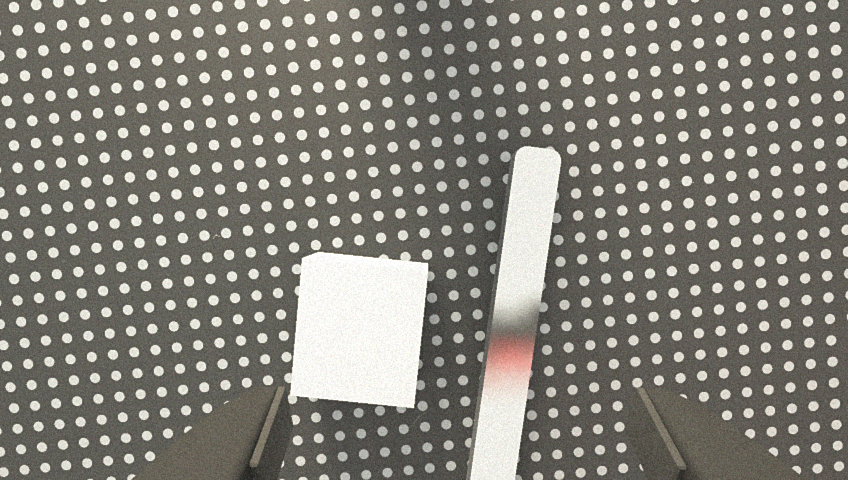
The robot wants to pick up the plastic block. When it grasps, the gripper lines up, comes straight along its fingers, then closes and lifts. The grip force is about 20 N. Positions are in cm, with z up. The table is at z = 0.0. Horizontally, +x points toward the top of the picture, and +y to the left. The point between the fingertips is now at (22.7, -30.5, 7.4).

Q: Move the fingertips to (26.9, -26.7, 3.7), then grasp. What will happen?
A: The fingers miss it, and close on air.

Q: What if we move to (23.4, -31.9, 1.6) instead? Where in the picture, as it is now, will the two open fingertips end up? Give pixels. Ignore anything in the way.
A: (364, 331) and (602, 332)

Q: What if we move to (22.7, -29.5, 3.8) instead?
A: (292, 367) and (561, 369)

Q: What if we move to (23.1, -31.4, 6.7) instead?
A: (326, 384) and (649, 385)

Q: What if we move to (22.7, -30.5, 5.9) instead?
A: (303, 387) and (609, 388)

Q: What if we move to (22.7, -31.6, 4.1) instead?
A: (349, 368) and (622, 370)
